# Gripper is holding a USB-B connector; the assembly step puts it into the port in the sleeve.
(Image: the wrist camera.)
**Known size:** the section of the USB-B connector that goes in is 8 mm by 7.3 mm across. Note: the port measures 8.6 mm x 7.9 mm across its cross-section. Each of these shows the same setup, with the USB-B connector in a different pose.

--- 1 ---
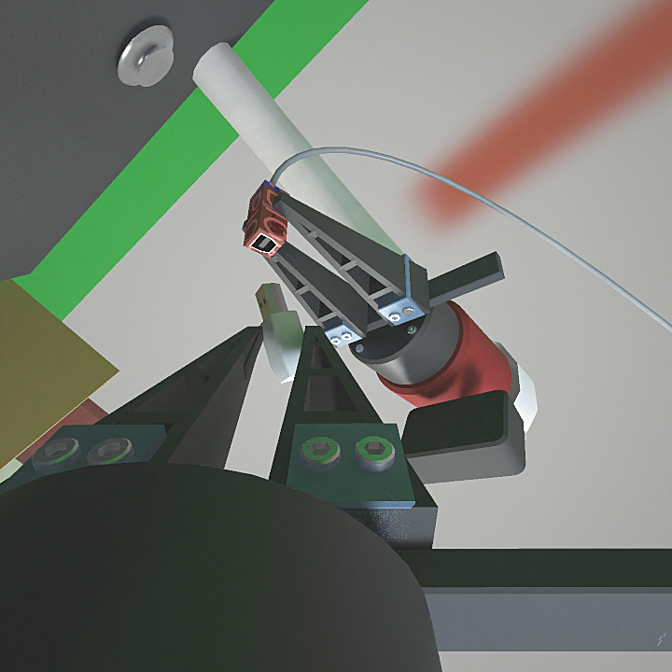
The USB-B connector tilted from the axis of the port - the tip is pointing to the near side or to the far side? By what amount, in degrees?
12 degrees to the near side
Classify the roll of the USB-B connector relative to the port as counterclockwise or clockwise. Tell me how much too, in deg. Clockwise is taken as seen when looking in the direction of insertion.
11 degrees counterclockwise
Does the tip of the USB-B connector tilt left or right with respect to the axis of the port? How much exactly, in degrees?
22 degrees left
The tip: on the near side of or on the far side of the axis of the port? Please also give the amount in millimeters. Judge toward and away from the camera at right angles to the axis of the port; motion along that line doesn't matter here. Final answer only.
7.0 mm to the near side
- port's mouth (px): (264, 244)
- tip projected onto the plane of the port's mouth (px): (273, 233)

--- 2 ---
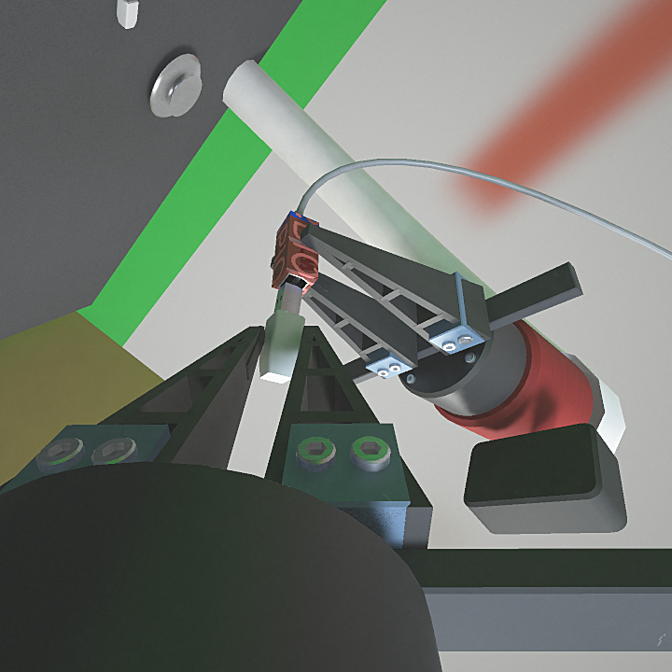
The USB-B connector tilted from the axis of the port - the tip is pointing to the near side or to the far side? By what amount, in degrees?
8 degrees to the near side
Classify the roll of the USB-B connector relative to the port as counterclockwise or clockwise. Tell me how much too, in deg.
2 degrees counterclockwise
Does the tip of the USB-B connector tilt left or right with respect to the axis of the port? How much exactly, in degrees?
5 degrees right
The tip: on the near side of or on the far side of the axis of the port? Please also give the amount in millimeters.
2.2 mm to the far side
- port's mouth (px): (294, 283)
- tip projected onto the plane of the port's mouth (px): (291, 287)

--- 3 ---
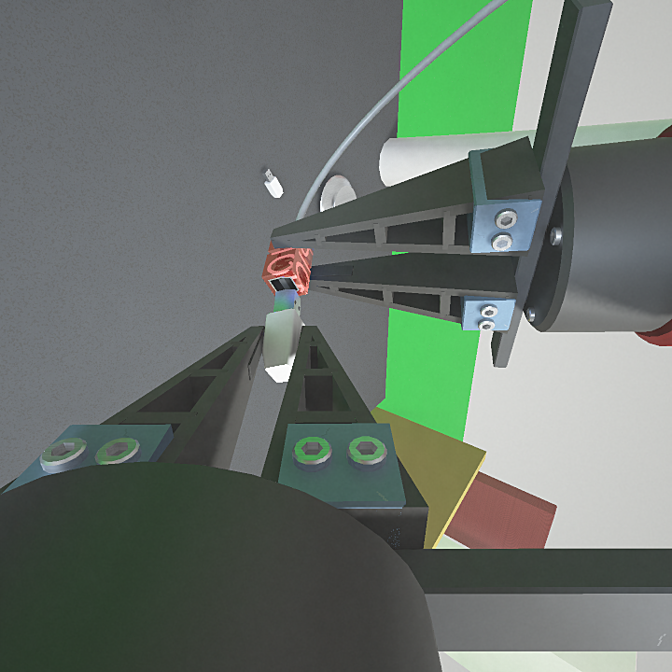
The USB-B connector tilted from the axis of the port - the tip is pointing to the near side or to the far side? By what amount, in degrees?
1 degree to the near side
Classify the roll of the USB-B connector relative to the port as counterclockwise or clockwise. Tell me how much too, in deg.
3 degrees clockwise
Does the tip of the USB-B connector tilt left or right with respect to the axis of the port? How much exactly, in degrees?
4 degrees left
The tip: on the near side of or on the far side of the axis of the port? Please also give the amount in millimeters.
3.7 mm to the far side
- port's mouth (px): (284, 286)
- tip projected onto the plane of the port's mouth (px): (289, 294)

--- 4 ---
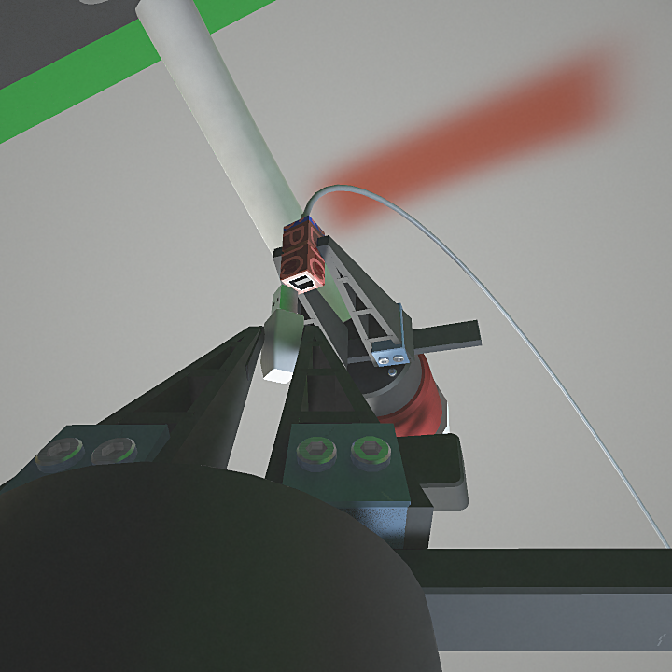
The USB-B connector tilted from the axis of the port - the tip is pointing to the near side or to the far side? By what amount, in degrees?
2 degrees to the far side
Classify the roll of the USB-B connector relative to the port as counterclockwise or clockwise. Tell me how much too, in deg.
29 degrees counterclockwise
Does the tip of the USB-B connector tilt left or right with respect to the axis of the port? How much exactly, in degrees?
0 degrees
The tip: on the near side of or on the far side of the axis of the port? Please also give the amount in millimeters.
6.9 mm to the near side
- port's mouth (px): (302, 283)
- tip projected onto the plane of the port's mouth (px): (287, 271)

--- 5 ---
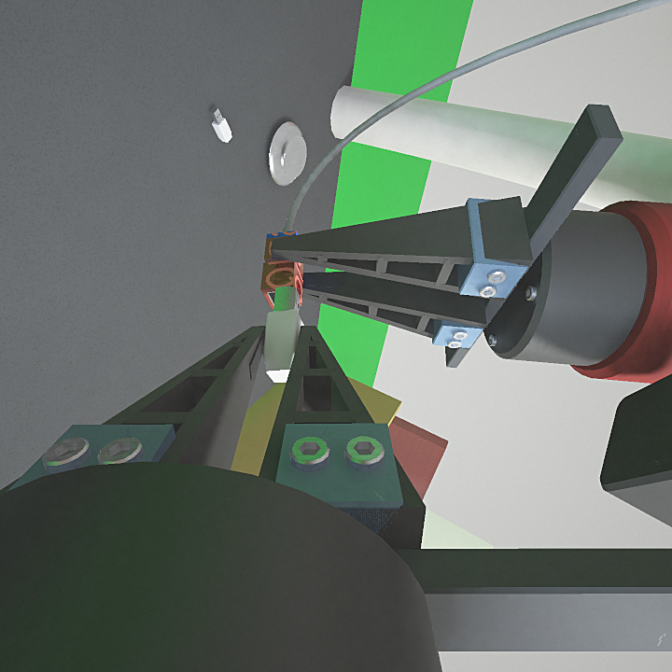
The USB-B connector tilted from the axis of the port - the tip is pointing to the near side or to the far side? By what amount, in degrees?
0 degrees
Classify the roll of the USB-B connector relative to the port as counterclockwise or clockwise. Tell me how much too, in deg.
1 degree counterclockwise
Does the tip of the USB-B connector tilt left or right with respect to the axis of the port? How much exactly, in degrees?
0 degrees
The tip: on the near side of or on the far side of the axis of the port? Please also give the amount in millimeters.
4.6 mm to the near side
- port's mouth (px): (281, 298)
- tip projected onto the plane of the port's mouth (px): (288, 292)

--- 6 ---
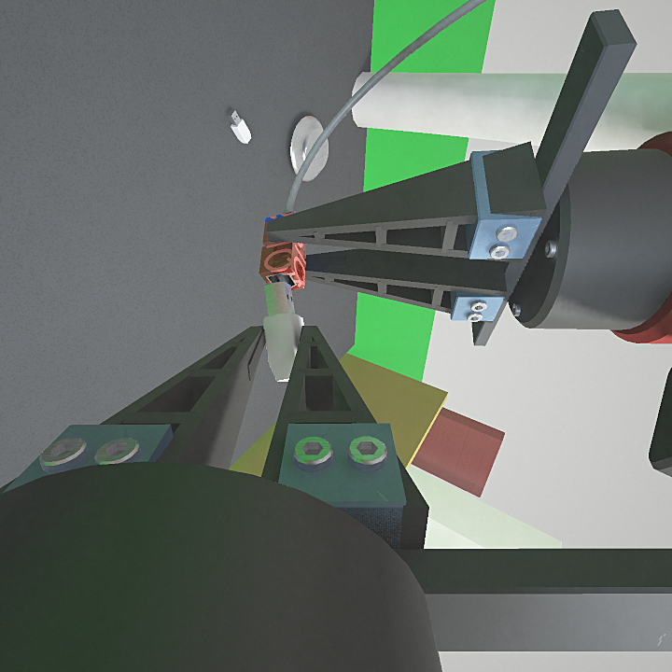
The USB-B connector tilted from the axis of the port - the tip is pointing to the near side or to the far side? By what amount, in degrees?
17 degrees to the near side
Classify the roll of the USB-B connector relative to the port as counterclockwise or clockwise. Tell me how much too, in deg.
1 degree counterclockwise
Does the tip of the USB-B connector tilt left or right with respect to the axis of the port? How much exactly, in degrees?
13 degrees left
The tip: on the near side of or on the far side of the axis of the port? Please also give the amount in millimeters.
2.7 mm to the near side
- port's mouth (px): (282, 281)
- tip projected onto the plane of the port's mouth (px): (278, 276)

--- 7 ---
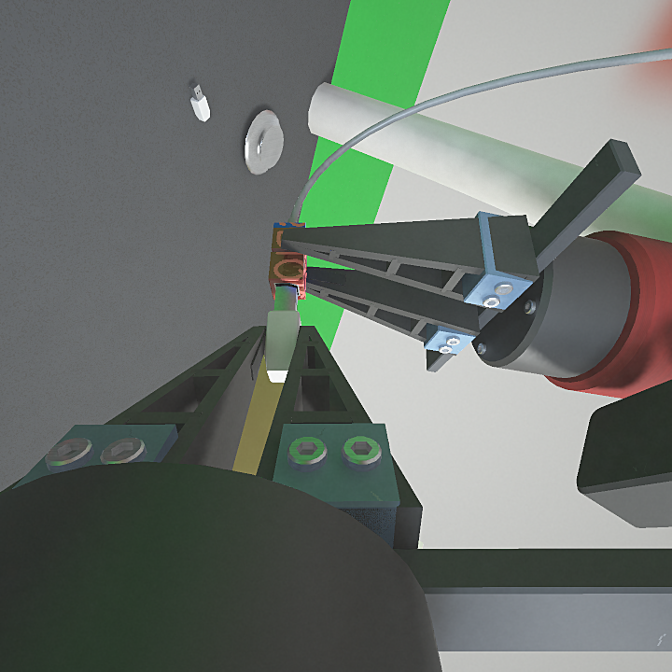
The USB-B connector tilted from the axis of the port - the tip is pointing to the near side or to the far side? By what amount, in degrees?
0 degrees
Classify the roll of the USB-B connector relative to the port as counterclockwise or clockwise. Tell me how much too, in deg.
0 degrees
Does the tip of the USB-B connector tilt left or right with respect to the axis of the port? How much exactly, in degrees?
0 degrees
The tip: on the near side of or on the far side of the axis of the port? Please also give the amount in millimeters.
0.0 mm
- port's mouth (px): (287, 290)
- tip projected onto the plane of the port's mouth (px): (287, 290)

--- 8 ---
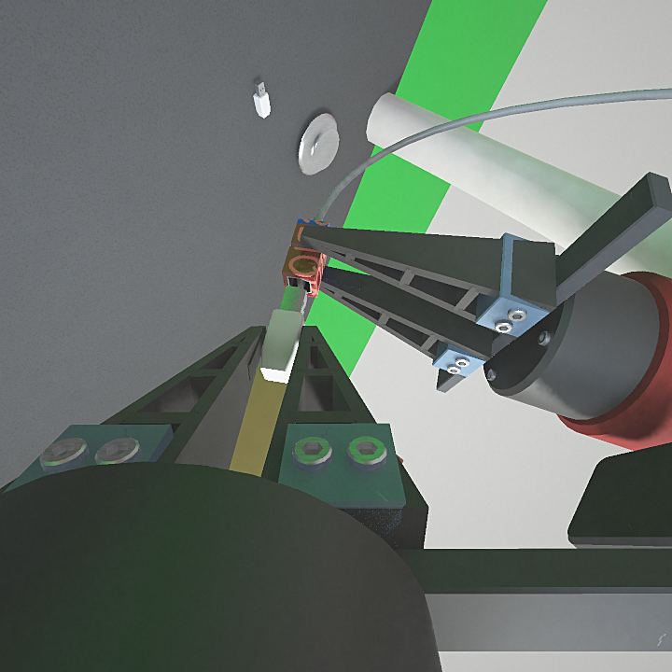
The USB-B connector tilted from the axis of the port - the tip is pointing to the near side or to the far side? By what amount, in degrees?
1 degree to the near side
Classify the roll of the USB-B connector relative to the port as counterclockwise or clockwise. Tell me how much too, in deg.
0 degrees
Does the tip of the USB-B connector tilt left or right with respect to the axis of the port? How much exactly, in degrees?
0 degrees
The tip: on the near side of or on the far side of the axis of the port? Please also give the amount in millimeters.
0.0 mm
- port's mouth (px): (299, 285)
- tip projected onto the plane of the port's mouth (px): (299, 285)
